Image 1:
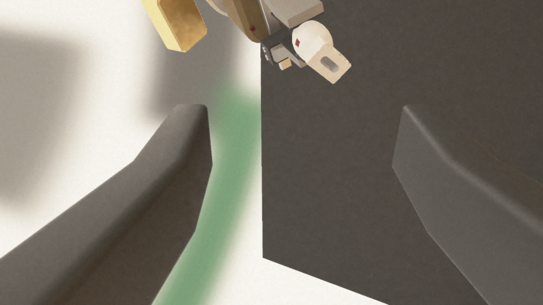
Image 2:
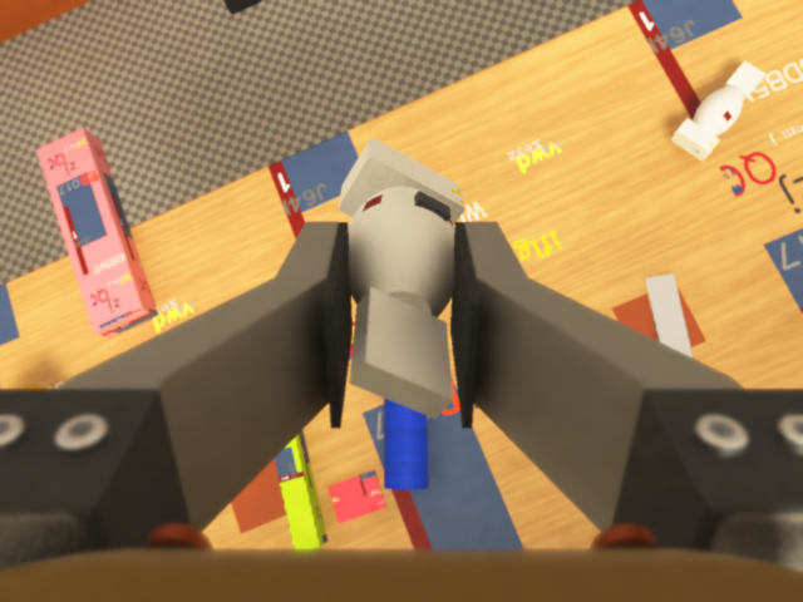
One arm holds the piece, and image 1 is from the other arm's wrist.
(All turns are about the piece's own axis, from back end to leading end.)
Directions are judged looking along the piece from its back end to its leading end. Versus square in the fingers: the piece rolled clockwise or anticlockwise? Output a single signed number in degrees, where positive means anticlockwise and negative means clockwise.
-30.7
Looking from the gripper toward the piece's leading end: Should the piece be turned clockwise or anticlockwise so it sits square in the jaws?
Anticlockwise
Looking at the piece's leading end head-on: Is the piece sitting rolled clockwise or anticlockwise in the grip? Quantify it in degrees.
Anticlockwise, 30.7 deg
